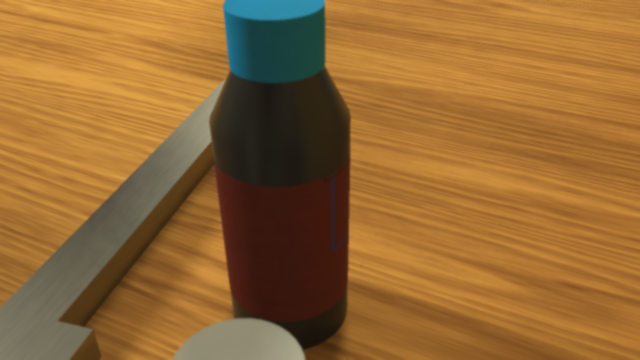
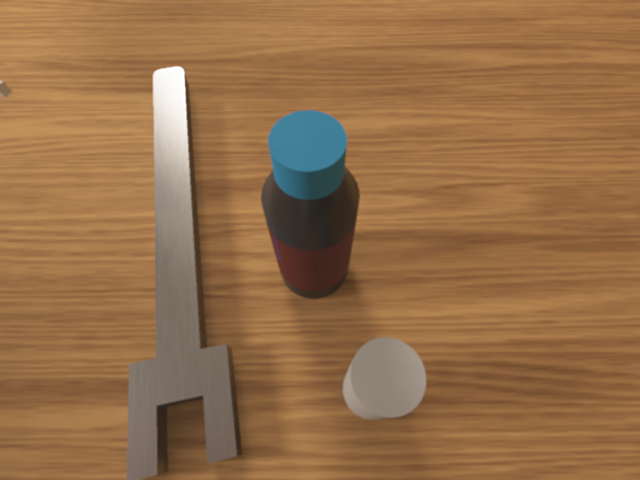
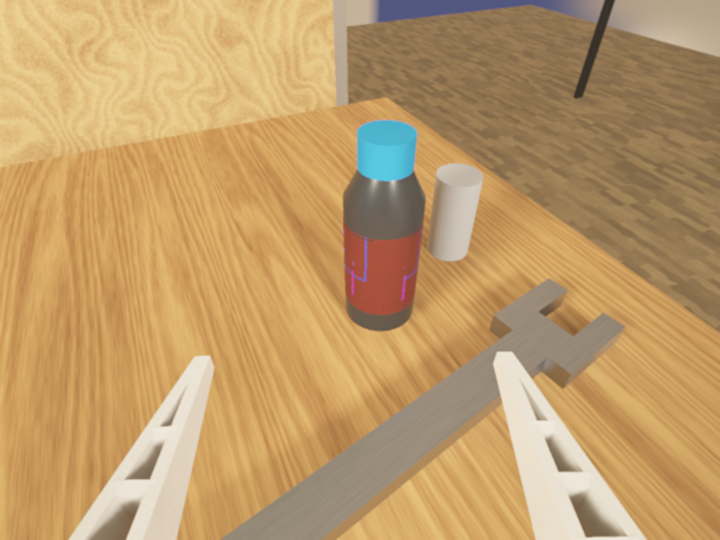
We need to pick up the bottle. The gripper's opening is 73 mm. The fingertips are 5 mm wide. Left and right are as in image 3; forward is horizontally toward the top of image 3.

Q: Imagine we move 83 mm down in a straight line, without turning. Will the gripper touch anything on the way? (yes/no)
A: no
